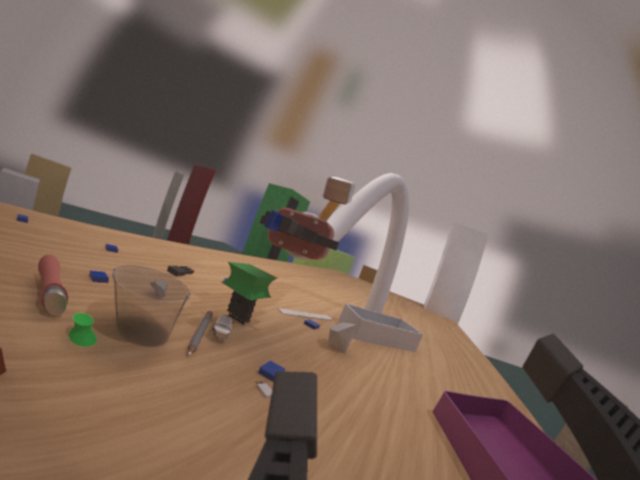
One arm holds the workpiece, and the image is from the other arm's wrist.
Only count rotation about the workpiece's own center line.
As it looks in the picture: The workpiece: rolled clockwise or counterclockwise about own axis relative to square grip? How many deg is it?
clockwise, 8.0°
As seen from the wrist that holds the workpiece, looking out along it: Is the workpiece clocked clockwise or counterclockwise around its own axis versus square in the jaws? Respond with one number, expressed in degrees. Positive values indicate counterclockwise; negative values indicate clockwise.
8.0
